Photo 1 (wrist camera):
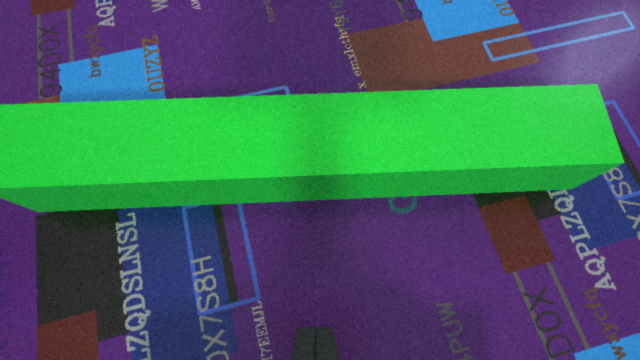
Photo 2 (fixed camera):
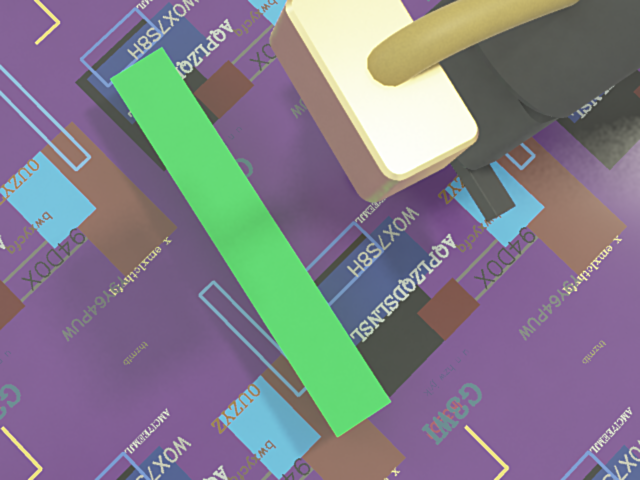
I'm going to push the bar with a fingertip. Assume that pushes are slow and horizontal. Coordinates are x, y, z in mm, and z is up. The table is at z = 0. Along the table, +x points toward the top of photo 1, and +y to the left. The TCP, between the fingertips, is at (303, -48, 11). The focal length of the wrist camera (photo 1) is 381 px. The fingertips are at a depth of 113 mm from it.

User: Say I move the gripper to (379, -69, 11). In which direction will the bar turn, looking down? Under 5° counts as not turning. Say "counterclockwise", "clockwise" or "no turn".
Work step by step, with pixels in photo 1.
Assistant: The push goes from (315, 330) to (373, 107).
In photo 1, it goes mostly up.
The center of mass is at (307, 150).
The push's line passes right of the center of mass.
Pushing up, right of the center of mass, turns it counterclockwise.
Answer: counterclockwise
